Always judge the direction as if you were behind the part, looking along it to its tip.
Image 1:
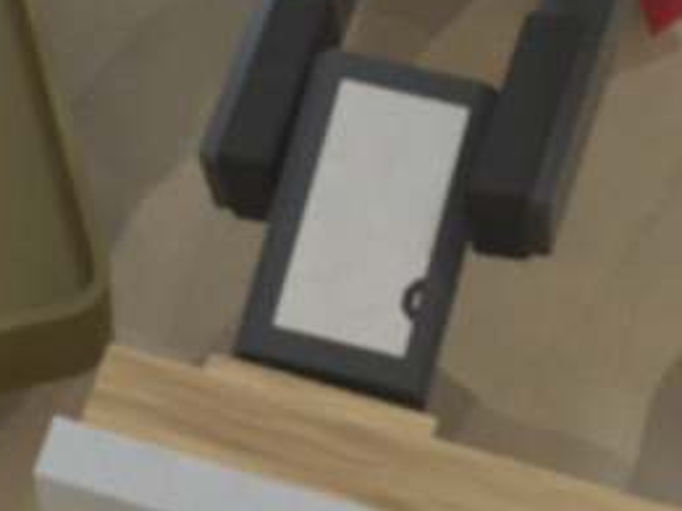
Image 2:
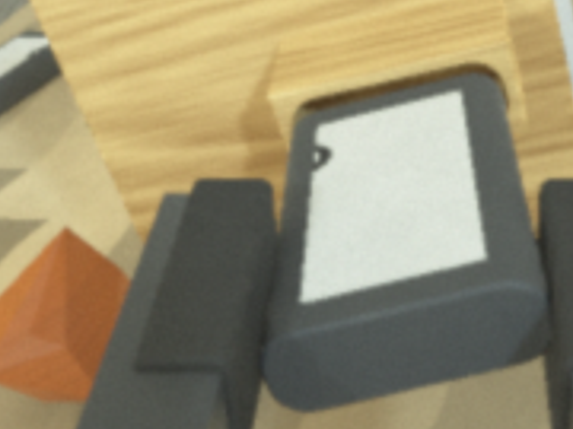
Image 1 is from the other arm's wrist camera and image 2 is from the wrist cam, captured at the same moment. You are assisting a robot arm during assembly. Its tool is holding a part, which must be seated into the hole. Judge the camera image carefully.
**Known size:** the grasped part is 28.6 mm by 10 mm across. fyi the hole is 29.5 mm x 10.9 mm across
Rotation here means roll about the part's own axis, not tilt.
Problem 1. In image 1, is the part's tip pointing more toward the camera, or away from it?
Toward
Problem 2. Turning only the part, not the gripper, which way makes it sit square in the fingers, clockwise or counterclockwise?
Clockwise
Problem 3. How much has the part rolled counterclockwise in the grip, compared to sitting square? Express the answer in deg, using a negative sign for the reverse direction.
+14
